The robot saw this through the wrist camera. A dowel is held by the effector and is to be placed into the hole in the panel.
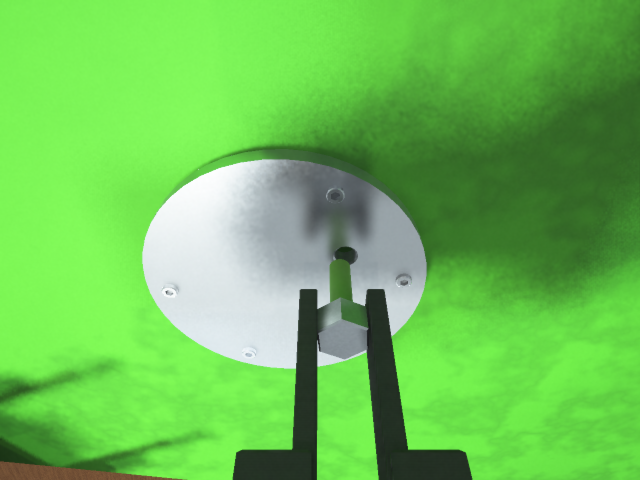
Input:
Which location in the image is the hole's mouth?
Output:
(345, 256)

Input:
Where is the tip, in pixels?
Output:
(339, 267)

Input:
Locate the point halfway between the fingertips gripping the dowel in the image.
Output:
(341, 305)

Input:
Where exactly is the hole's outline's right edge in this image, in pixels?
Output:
(356, 255)

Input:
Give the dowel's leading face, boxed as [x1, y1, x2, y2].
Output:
[329, 259, 350, 275]

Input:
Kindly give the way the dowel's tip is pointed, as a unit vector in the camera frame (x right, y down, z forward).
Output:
[0.01, -0.57, 0.82]

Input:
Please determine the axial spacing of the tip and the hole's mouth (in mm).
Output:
2.8 mm

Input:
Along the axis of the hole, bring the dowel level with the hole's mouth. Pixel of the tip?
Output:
(339, 261)

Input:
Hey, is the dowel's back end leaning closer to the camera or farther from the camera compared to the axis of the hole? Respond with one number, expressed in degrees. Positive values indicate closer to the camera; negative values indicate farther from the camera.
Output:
3

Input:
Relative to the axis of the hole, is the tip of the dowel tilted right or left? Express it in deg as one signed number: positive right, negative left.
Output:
0

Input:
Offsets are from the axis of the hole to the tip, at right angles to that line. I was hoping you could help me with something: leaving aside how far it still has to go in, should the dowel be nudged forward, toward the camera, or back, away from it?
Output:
forward

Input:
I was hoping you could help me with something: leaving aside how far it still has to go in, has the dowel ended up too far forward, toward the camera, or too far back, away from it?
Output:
back

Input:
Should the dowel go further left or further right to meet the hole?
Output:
right

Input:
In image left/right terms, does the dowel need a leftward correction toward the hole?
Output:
No
